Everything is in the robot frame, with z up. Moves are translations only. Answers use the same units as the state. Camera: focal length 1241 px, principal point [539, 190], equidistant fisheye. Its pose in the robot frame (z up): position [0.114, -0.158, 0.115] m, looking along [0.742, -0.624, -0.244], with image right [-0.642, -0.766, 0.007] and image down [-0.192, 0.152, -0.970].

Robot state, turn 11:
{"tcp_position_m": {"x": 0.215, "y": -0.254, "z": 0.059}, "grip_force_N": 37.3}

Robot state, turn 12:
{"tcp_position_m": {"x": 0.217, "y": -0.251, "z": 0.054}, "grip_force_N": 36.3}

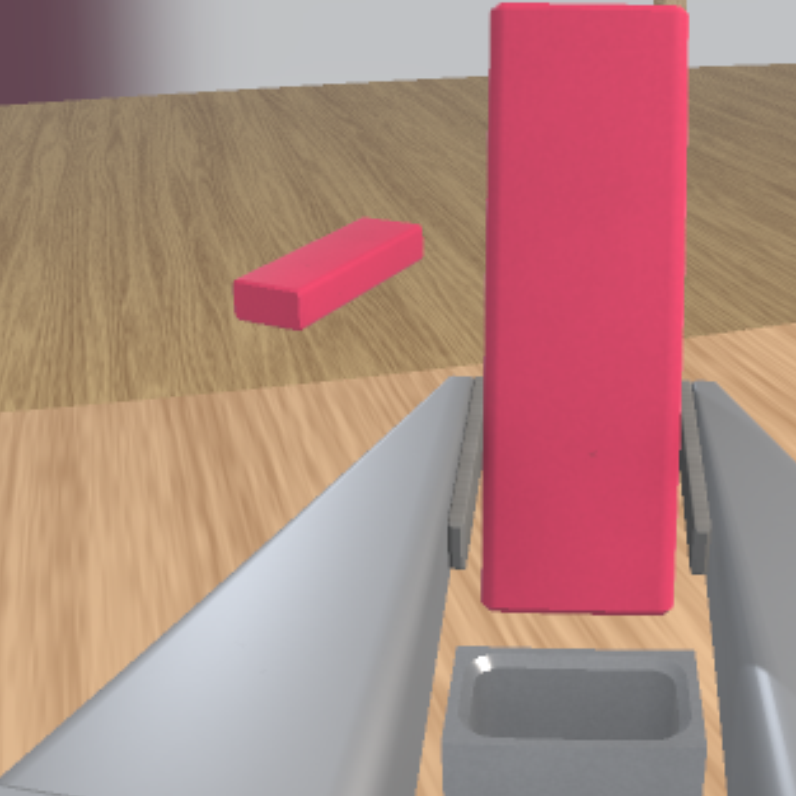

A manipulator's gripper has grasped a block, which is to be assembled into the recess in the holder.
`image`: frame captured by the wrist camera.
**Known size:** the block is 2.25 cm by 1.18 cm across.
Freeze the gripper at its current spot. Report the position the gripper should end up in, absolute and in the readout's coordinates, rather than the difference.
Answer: {"x": 0.217, "y": -0.251, "z": 0.054}

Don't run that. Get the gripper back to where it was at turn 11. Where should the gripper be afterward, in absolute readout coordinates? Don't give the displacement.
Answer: {"x": 0.215, "y": -0.254, "z": 0.059}
